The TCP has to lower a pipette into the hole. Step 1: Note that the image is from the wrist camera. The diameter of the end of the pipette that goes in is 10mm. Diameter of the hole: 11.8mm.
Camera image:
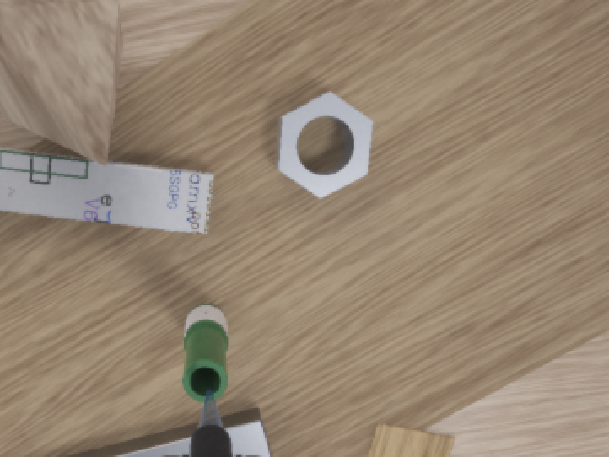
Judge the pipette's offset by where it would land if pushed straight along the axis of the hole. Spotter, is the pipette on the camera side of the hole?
No

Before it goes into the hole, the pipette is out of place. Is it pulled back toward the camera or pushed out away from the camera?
Pushed out

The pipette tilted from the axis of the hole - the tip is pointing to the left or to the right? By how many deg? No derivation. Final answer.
0 degrees

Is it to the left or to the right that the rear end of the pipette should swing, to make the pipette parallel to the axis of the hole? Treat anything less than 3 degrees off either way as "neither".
neither
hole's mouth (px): (205, 381)
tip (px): (209, 391)
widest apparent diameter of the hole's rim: 31 px
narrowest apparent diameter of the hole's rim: 29 px
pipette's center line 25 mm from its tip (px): (210, 419)
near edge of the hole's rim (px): (205, 366)
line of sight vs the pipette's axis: 21 degrees
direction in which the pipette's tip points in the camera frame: [-0.01, -0.27, 0.96]
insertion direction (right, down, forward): [0.00, -0.27, 0.96]
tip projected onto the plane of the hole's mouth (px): (209, 387)
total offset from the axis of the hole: 2.9 mm
